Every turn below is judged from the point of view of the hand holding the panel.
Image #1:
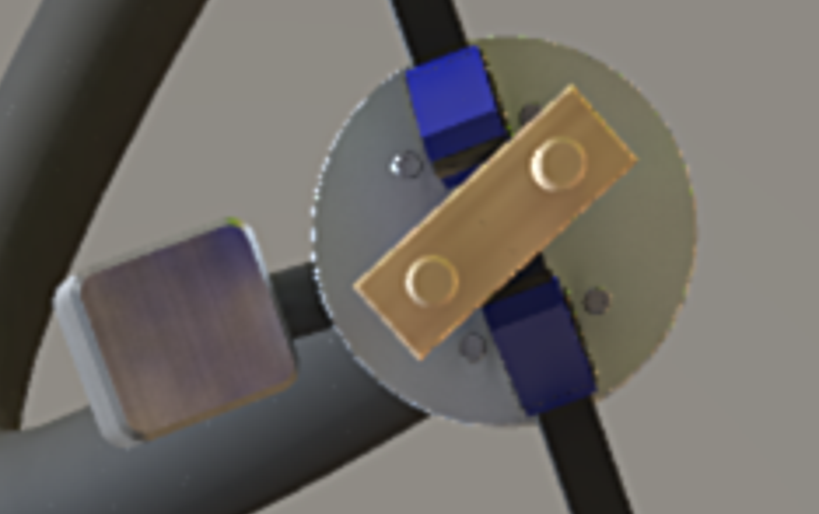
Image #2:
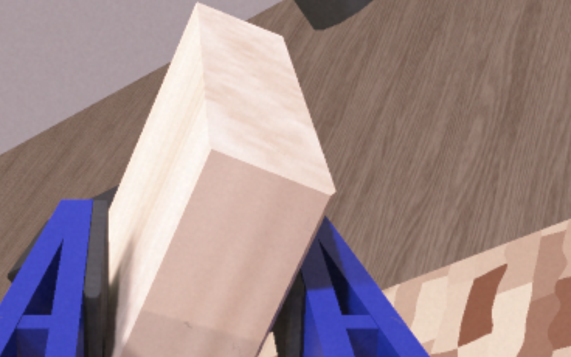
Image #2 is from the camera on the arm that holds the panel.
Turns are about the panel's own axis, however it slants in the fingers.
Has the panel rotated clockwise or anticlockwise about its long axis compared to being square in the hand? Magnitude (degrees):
clockwise, 22.0 degrees
